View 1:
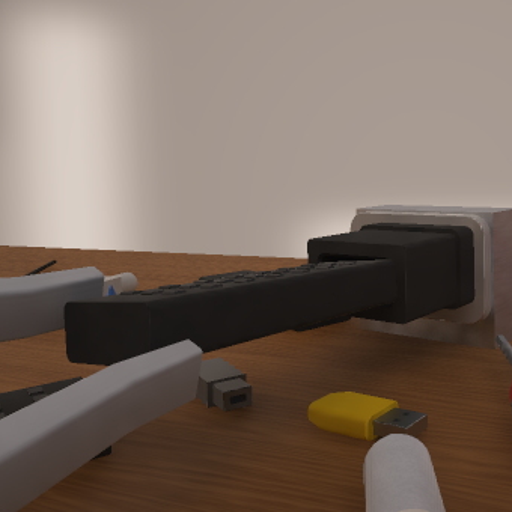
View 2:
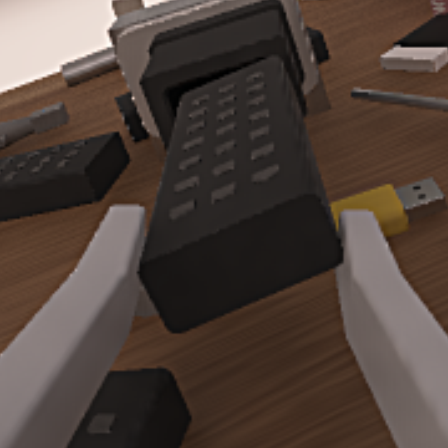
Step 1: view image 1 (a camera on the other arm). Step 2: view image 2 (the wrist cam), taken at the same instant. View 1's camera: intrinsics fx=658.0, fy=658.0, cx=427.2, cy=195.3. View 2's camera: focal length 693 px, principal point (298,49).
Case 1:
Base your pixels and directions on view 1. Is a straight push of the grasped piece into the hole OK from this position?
No. Tilt the grasped piece's rear end 2° toward the bottom of the picture and 3° away from the viewer, pivoting on its tip. Turn it 5° clockwise, as seen from its rear end. Shift the grasped piece 1.0 mm toward the top of the picture and 4.7 mm away from the viewer. Then slide it straight in.

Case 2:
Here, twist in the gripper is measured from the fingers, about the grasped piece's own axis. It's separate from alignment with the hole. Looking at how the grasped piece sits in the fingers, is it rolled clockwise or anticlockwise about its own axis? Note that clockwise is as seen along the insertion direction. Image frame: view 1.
Anticlockwise
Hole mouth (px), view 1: (354,279)
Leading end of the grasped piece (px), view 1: (358,281)
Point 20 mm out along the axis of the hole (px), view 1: (319,289)
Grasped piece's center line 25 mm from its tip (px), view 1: (315,290)
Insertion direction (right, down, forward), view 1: [0.54, -0.06, 0.84]
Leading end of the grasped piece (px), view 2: (238,96)
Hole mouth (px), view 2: (224,98)
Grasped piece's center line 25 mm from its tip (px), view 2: (238,121)
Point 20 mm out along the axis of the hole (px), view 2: (222,121)
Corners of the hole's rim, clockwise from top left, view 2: (164,91), (269,58), (284,104), (181,136)
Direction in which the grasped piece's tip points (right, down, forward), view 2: [-0.09, -0.22, 0.97]
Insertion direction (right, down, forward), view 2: [-0.07, -0.28, 0.96]
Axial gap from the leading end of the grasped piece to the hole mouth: 3.3 mm
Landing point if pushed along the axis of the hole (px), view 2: (238,92)
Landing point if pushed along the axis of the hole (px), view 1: (363,280)
